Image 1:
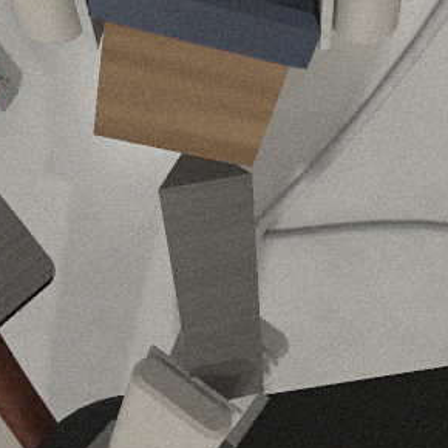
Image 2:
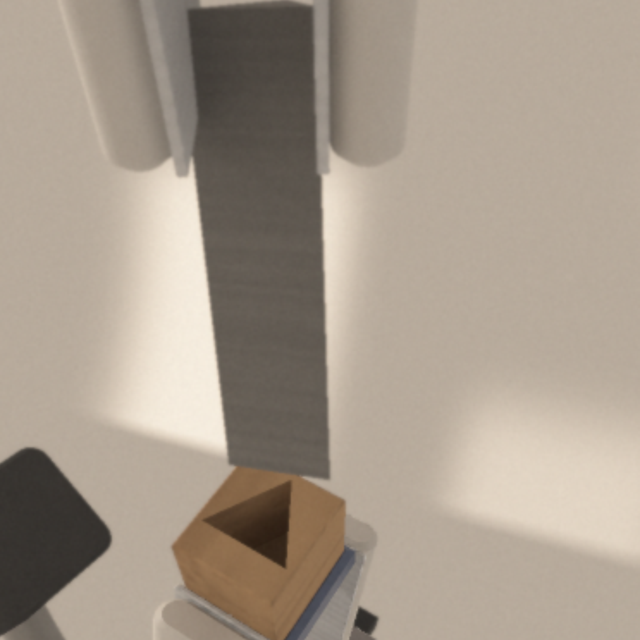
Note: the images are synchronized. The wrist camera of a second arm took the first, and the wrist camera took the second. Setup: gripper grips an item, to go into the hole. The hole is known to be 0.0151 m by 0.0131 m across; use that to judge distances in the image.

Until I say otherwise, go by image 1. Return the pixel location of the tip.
[200, 166]
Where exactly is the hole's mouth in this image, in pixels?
[180, 106]
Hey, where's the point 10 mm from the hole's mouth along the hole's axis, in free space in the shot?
[168, 157]
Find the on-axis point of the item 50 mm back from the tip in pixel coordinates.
[224, 373]
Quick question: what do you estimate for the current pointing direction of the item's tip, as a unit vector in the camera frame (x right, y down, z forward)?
[-0.02, -0.73, -0.68]
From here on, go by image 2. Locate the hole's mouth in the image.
[259, 521]
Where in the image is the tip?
[288, 455]
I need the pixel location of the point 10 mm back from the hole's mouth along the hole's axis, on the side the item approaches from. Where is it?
[254, 486]
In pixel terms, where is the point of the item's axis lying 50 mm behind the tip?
[262, 44]
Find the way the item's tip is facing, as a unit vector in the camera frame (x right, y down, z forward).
[0.04, 0.84, 0.55]
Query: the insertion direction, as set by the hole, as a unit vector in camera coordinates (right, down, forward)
[0.02, 0.58, 0.81]
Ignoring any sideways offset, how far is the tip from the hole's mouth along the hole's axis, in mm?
12.9 mm
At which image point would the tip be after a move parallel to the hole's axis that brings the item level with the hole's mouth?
[291, 503]
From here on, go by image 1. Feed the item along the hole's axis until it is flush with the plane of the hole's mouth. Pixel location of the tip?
[218, 103]
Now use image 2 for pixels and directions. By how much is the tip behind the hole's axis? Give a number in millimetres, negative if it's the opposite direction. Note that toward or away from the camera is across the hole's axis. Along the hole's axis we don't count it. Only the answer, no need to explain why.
2.5
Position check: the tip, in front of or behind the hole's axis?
behind
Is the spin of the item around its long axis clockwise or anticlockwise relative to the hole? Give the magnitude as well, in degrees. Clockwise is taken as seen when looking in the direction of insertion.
anticlockwise, 16°
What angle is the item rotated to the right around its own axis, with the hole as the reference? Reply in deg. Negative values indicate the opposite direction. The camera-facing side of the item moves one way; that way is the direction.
16
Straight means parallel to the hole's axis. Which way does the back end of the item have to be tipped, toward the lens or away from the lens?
Toward the lens
